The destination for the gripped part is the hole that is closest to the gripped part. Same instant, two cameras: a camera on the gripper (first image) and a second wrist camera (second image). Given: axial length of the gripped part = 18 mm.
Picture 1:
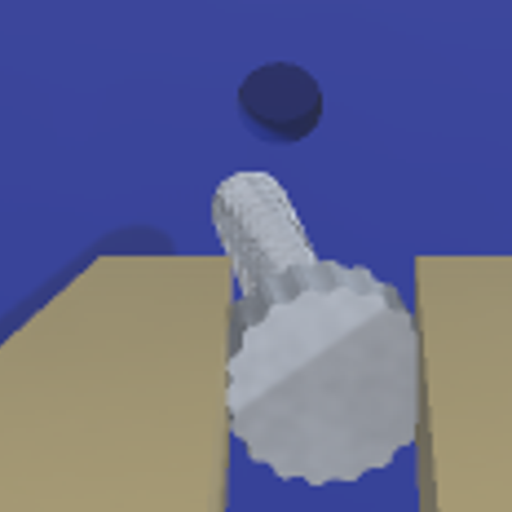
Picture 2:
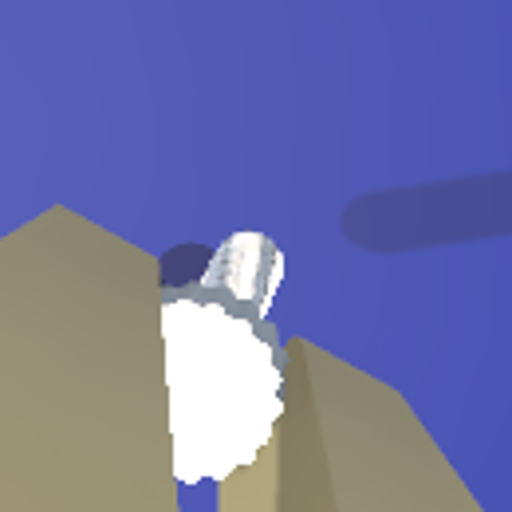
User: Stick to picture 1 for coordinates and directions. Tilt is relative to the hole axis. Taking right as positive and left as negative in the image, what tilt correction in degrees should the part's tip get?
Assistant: 10°

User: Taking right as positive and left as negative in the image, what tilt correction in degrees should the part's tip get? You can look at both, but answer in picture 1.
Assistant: 10°

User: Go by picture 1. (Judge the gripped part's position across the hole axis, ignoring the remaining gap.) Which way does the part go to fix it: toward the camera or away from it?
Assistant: Toward the camera, 3.1 mm.

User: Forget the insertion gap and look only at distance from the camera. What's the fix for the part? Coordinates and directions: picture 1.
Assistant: Move it toward the camera.

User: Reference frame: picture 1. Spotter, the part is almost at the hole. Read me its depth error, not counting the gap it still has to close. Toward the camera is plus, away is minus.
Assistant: -3.1 mm

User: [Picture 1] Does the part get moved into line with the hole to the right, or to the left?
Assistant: right

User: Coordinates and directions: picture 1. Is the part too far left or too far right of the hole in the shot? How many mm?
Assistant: Left, 1.0 mm
